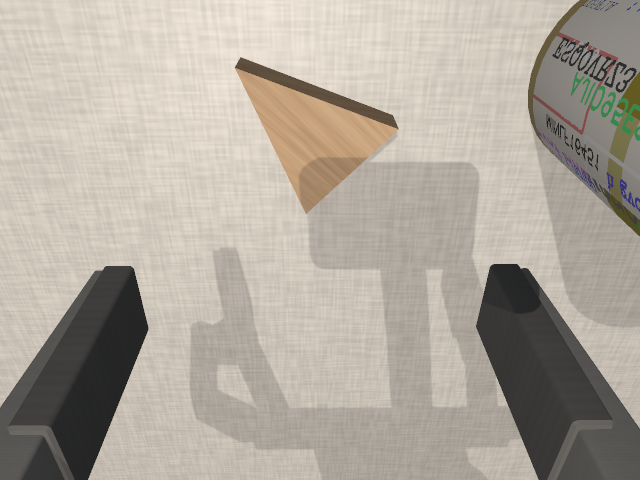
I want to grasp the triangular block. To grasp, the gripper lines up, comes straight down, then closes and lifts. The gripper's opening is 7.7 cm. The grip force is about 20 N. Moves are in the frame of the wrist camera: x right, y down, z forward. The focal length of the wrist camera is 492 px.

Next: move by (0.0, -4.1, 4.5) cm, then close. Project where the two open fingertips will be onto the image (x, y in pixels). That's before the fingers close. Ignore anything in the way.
(192, 151) and (434, 151)

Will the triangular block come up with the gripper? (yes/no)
no

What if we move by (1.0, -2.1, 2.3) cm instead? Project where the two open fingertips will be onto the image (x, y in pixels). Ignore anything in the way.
(210, 210) and (490, 209)

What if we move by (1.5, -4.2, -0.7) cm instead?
(200, 101) and (562, 101)
